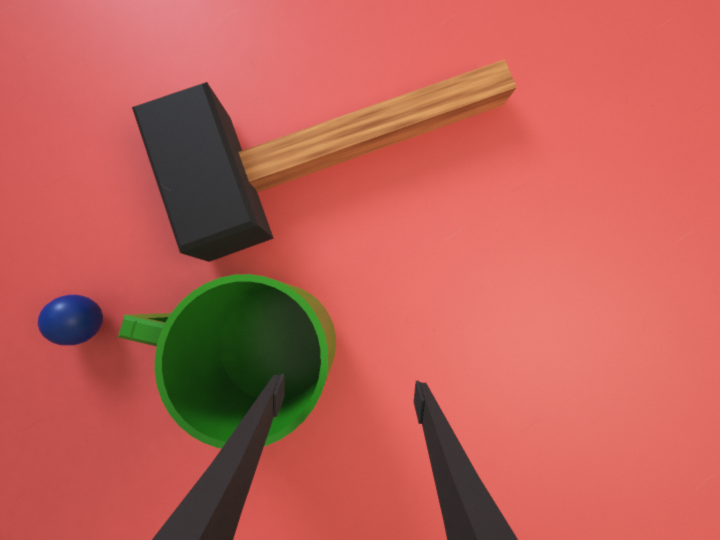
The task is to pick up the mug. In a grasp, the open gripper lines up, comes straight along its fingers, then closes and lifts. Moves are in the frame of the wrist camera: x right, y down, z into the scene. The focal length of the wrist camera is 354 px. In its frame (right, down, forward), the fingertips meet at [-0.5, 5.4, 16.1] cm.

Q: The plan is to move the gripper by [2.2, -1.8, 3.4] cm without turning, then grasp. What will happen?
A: A finger hits the mug on the way in.

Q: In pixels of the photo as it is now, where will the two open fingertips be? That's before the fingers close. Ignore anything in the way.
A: [337, 332] and [443, 337]

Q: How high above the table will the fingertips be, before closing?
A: 5.3 cm

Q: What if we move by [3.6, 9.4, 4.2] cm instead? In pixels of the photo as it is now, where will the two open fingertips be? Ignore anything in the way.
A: [363, 524] and [466, 529]

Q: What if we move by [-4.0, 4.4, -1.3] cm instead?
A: [181, 499] and [323, 506]

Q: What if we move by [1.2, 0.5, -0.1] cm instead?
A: [310, 396] and [440, 402]

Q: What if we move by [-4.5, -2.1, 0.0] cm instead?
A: [186, 338] and [316, 344]
